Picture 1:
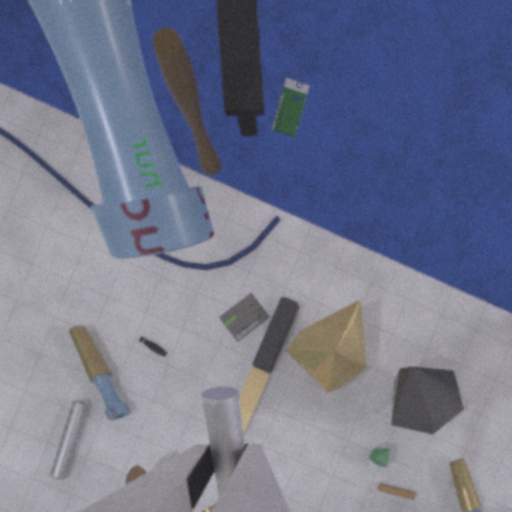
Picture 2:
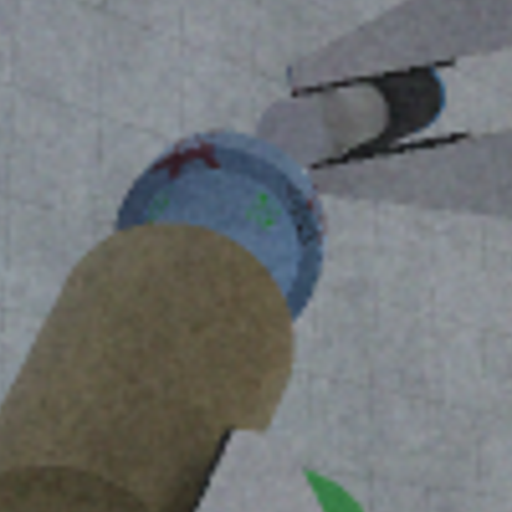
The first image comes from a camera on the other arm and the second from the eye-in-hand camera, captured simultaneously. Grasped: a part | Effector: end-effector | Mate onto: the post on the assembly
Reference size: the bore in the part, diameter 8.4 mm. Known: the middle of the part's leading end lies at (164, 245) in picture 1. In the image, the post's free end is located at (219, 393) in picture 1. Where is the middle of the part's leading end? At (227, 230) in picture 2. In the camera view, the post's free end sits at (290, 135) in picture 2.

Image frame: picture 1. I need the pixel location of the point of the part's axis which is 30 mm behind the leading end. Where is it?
(90, 27)

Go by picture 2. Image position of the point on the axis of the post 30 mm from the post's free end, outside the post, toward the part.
(229, 155)

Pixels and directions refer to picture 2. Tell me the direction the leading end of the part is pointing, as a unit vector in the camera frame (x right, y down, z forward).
[-0.01, -0.41, 0.91]

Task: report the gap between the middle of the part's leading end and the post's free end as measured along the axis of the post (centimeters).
2.91 cm

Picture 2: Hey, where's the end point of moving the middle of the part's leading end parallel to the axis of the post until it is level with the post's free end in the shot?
(286, 200)

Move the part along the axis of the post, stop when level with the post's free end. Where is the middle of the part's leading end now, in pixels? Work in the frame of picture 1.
(190, 389)

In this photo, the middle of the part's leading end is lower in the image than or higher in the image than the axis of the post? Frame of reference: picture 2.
Lower

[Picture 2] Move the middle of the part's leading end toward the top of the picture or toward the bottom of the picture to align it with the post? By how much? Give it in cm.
Up, 0.73 cm

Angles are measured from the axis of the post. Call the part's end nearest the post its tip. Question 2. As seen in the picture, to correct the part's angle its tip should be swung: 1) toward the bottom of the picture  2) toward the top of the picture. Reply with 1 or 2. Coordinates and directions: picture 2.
1

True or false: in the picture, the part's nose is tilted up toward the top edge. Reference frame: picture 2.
True

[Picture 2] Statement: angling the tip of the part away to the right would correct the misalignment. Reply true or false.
true

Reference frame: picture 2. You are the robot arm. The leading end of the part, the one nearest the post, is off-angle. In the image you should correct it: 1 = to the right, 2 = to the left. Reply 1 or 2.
1

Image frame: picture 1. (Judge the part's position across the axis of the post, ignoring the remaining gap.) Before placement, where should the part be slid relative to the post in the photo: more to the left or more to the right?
It should be slid more to the right.

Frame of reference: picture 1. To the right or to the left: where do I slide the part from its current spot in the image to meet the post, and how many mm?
To the right, 6.2 mm
